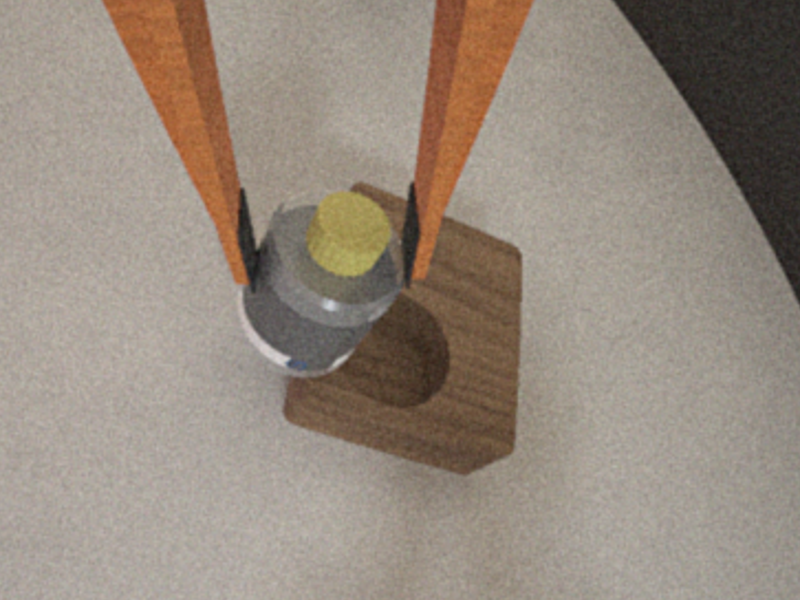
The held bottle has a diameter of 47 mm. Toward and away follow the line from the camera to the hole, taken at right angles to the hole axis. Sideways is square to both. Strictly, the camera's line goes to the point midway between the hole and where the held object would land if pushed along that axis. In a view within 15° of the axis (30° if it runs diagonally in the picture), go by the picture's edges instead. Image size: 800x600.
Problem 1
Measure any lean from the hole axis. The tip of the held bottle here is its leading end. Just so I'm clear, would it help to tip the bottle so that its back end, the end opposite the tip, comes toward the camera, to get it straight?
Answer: Yes
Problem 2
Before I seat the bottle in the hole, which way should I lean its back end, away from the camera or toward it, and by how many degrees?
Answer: Toward the camera, by 2 degrees.
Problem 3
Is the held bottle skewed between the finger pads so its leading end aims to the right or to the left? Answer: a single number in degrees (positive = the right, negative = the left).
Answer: -20
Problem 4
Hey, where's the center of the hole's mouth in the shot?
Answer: (393, 346)
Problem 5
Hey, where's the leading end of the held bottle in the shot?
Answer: (295, 322)
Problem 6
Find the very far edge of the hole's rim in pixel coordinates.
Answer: (423, 305)
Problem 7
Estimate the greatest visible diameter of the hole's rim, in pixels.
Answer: 129 px
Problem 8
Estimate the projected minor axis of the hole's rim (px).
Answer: 106 px
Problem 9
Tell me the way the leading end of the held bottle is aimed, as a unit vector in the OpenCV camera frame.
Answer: [-0.32, 0.51, 0.79]
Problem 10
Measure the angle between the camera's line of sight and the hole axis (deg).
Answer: 35°
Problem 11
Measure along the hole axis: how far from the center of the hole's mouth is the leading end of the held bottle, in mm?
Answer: 1.4 mm
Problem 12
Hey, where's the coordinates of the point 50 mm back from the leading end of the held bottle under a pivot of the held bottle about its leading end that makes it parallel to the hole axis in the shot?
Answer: (340, 251)
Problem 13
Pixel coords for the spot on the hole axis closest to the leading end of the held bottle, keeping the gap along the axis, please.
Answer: (394, 344)
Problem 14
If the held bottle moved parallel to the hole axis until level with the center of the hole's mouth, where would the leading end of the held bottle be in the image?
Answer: (294, 323)
